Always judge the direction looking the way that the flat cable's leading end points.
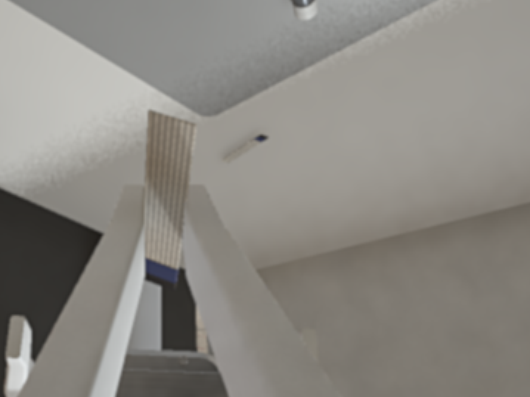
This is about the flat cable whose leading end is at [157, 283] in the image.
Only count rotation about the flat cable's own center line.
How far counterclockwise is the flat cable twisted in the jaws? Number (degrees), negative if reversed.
-23.5
